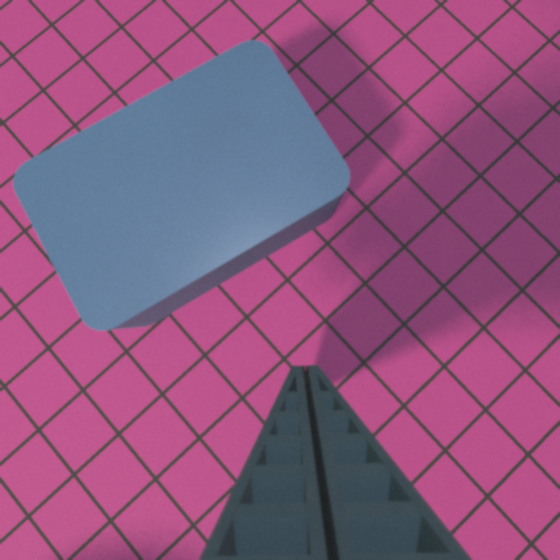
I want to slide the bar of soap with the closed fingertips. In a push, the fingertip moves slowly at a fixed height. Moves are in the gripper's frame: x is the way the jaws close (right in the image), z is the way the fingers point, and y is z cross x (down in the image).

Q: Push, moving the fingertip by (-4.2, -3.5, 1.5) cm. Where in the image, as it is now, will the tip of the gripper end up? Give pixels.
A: (171, 269)

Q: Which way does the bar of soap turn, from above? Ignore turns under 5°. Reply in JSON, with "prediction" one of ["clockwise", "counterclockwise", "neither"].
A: {"prediction": "clockwise"}

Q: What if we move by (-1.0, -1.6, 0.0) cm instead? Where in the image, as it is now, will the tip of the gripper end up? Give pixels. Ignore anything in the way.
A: (271, 341)

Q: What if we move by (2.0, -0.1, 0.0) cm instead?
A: (370, 382)

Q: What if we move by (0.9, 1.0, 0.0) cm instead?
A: (332, 413)
